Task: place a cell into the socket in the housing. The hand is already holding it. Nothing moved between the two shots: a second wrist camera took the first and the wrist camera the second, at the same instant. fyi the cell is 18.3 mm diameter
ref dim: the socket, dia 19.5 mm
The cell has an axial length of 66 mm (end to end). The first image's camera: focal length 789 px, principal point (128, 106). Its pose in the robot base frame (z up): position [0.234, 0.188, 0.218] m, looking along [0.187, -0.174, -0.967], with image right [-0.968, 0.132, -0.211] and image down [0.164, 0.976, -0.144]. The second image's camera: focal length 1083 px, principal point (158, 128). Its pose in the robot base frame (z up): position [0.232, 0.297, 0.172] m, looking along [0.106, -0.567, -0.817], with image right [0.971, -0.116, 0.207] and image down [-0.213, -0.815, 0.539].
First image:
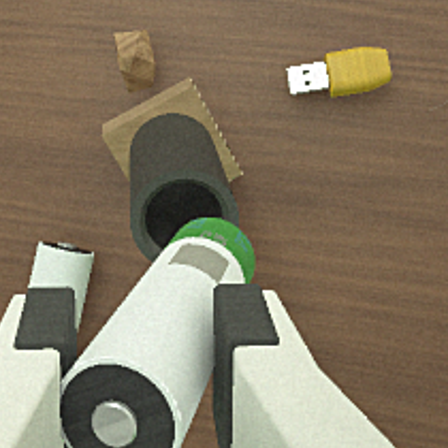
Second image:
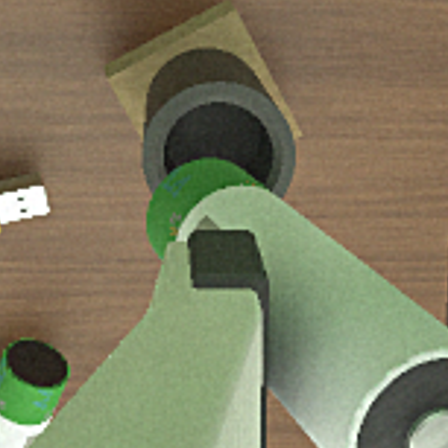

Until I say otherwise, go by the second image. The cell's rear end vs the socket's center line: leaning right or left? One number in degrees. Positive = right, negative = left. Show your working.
Leading end at (202, 215)
50 mm back along its center line: (359, 365)
If it were straight, that would be at (222, 338)
The difference has a component of 141.0 px right
At about 9.33 px/mm, that's 141.0 / 9.33 = 15.1 mm
Its rear end leans asin(15.1 / 50) = 18° that way, so its leading end points left
Answer: 18
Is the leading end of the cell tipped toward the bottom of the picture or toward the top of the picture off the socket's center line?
up
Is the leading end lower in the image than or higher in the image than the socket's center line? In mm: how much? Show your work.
Leading end at (202, 215), socket at (218, 157)
Gap along the axis ≈ 27.8 mm
Pushed straight in, it lands at (196, 174)
Its miss has a component of 16.6 px toward the bottom of the picture
Scale that way ≈ 5.51 px/mm
Offset = 16.6 / 5.51 = 3.0 mm
Answer: 3.0 mm lower
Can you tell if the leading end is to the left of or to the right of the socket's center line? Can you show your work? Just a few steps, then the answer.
Leading end at (202, 215), socket at (218, 157)
Gap along the axis ≈ 27.8 mm
Pushed straight in, it lands at (196, 174)
Its miss has a component of 22.2 px left
Scale that way ≈ 5.68 px/mm
Offset = 22.2 / 5.68 = 3.9 mm
Answer: left
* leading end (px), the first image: (212, 258)
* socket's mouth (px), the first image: (184, 221)
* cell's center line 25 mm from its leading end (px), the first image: (185, 304)
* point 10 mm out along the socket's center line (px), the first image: (187, 237)
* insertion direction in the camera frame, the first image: [0.00, -0.25, 0.97]
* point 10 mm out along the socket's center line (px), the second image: (222, 170)
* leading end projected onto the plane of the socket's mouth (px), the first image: (200, 209)
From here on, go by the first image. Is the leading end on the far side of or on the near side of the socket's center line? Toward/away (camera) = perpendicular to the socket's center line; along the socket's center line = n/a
near side
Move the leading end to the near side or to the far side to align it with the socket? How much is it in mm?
2.2 mm to the far side
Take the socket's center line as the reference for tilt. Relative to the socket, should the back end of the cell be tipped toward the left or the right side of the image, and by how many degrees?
Toward the right side, 16 degrees
